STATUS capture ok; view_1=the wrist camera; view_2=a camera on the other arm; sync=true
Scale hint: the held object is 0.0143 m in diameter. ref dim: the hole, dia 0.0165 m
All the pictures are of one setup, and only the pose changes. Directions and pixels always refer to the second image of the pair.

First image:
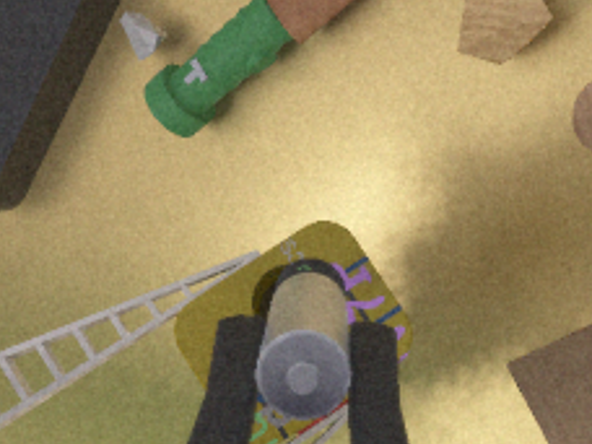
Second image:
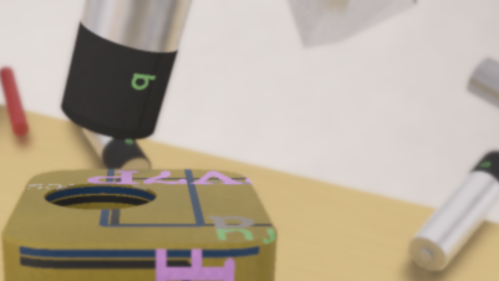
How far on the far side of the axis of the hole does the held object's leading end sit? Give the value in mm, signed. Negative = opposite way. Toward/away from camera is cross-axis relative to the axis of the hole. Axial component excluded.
+4.2

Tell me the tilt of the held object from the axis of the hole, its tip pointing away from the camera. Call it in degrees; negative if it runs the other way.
+12

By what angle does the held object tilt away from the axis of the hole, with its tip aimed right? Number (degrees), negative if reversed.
-15
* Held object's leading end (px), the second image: (107, 119)
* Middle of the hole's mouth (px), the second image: (100, 195)
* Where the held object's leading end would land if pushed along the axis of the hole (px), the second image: (108, 189)
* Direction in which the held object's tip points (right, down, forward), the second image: [-0.26, 0.80, 0.54]

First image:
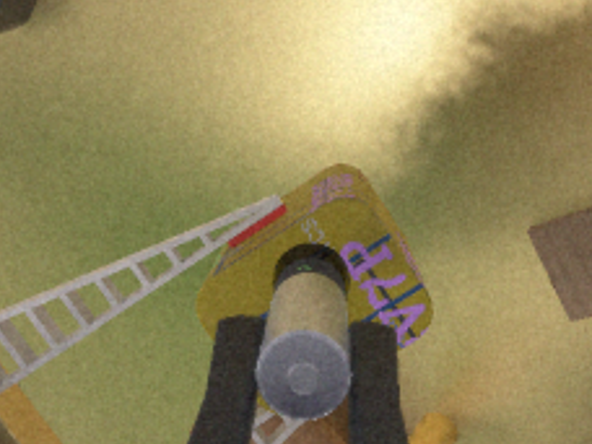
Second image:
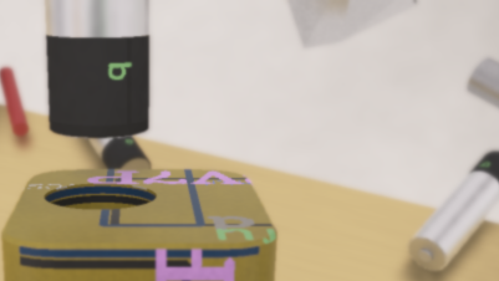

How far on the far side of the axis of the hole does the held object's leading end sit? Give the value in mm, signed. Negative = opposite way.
0.0

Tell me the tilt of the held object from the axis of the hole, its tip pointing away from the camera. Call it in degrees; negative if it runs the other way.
0

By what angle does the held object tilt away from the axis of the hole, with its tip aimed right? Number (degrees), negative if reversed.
0
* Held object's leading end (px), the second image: (99, 130)
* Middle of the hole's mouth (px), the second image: (100, 195)
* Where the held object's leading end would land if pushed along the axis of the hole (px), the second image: (100, 195)
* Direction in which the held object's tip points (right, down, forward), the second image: [0.00, 0.93, 0.38]
